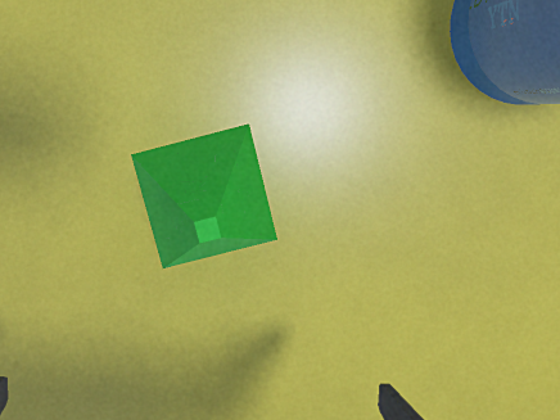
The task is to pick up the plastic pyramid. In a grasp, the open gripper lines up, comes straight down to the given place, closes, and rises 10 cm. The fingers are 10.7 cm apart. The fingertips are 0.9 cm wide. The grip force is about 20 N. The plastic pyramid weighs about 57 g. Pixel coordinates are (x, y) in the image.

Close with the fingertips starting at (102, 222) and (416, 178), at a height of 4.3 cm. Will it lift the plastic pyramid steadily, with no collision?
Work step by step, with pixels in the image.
Way in: clear.
The fingers overlap it by 2.2 cm from their tips.
Width at the pads: 2.1 cm
Once gripped, the pads press on it about 20° from head-on.
Weight: about 57 g
Center of mass: (205, 204), 0.3 cm horizontally from the middle of where it's gripped
The pads can hold that.
Answer: Yes.
